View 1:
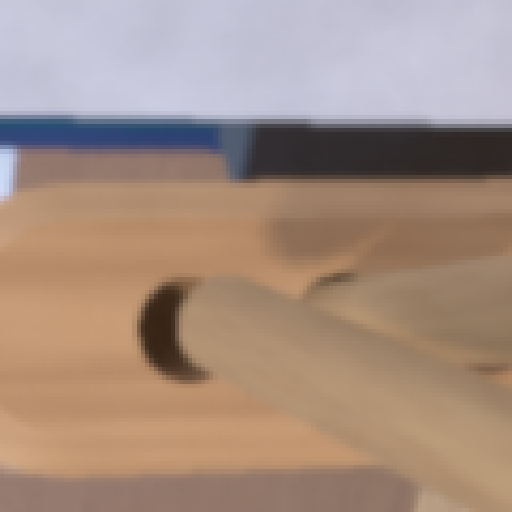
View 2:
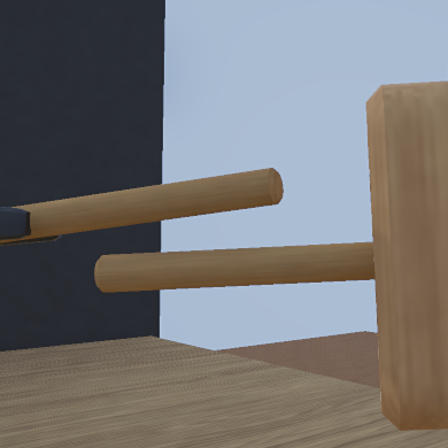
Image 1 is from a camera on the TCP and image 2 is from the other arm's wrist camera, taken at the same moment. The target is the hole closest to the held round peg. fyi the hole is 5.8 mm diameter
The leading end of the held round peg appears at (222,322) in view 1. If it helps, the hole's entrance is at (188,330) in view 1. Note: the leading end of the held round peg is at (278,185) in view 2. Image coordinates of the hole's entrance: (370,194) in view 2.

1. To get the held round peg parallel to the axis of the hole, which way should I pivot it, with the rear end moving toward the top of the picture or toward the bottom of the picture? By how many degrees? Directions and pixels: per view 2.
Up, 5 degrees

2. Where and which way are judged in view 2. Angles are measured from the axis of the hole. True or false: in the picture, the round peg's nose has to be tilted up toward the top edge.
False

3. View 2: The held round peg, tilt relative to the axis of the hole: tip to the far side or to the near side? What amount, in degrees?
Near side, 11 degrees

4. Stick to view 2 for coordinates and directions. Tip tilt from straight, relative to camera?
11° toward the camera.

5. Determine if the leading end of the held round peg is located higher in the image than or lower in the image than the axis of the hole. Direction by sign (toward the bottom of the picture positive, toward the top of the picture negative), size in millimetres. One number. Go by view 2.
-1.8

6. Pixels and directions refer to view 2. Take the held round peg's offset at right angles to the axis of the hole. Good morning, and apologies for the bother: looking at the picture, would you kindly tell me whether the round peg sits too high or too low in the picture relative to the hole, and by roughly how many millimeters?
Too high, by 1.8 mm
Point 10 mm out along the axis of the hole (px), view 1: (243,323)
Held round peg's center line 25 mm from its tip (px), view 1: (442,426)
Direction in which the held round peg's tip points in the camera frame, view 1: [-0.32, -0.17, 0.93]
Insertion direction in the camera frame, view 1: [-0.25, 0.03, 0.97]
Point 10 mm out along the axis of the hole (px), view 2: (295,197)
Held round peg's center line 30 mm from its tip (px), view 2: (80,214)
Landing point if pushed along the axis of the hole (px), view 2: (369,180)
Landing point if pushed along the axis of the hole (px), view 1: (157,330)
